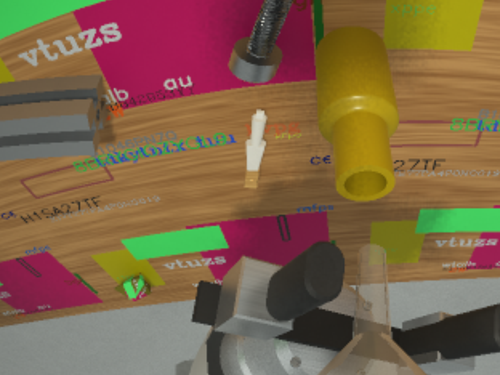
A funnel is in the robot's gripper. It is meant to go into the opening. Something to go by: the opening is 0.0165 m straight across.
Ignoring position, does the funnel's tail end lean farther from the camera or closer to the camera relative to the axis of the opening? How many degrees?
Closer, 18 deg

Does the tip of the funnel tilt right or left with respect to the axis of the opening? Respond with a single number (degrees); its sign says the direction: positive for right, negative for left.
+4

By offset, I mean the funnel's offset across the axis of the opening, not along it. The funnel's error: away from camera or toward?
Away from the camera.

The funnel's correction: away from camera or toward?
Toward the camera.
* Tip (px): (372, 254)
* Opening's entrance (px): (365, 184)
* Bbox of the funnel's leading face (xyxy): [358, 244, 385, 263]
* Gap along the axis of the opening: 28.9 mm
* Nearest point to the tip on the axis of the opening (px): (372, 247)
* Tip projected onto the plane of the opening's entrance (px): (365, 191)
